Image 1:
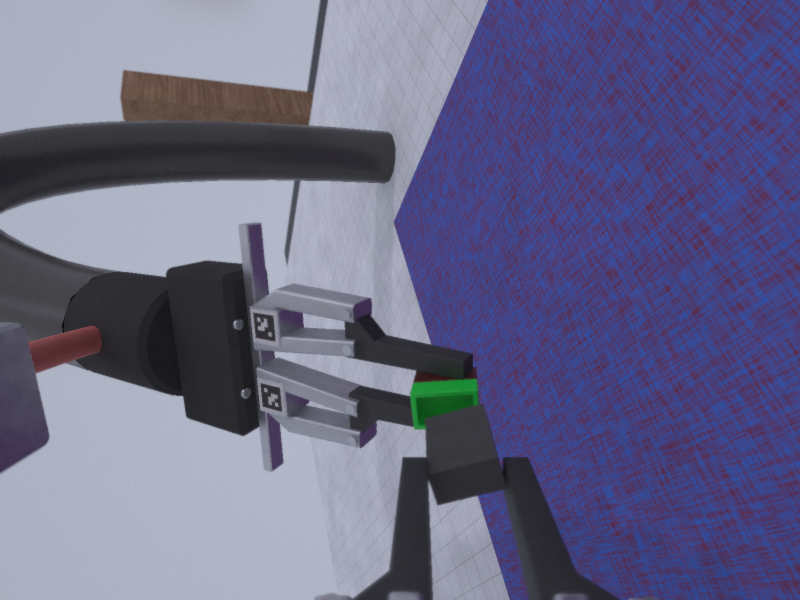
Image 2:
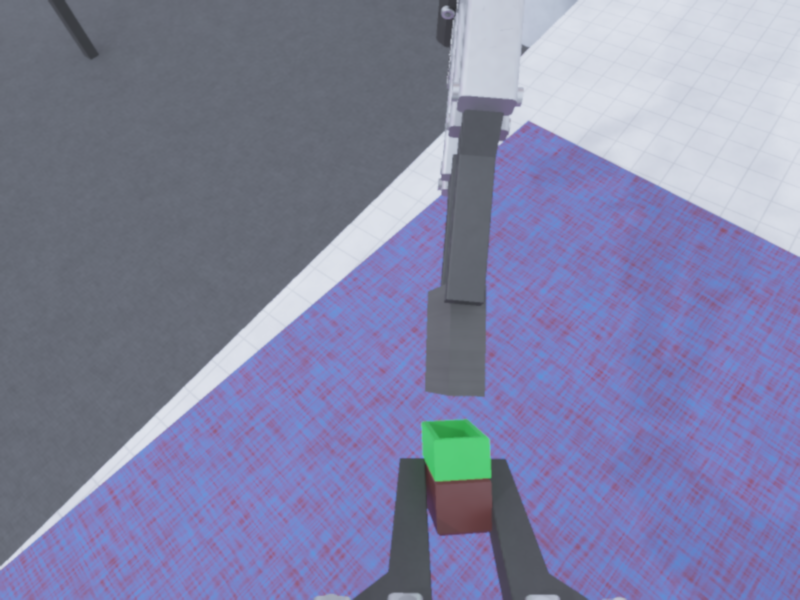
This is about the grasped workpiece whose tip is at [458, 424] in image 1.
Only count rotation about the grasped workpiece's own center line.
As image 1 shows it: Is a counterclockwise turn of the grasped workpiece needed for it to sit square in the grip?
No
